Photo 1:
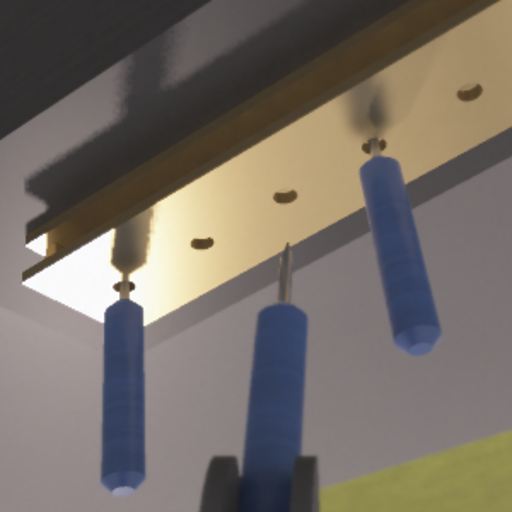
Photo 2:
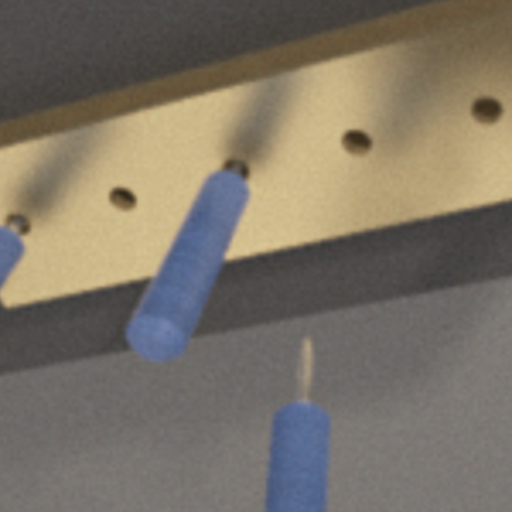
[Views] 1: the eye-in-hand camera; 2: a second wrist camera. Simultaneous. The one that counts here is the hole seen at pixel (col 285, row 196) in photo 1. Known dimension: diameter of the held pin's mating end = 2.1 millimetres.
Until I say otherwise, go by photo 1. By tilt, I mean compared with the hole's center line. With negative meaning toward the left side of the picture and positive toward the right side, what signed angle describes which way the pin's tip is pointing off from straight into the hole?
+9.2°
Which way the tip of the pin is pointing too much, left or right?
It points too much to the right.
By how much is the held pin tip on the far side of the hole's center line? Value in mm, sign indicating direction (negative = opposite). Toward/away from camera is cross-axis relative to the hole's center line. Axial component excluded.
-18.9
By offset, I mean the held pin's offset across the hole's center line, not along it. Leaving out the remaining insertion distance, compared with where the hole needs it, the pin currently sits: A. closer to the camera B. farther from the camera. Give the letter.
A
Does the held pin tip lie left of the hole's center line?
Yes
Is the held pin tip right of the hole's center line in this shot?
No
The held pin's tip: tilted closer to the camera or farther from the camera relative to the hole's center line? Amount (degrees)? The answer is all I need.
Farther, 5.6°
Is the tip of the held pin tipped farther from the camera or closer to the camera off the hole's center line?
Farther
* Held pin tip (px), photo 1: [287, 242]
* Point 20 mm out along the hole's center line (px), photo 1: [297, 285]
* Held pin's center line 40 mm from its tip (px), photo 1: [270, 485]
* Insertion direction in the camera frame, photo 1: [-0.16, -0.71, 0.69]
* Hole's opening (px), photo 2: [356, 142]
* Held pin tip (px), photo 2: [307, 337]
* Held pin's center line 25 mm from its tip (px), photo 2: [296, 489]
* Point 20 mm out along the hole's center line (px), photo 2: [333, 217]
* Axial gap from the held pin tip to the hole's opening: 23.8 mm
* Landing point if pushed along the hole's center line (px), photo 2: [336, 239]
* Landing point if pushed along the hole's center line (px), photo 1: [272, 131]
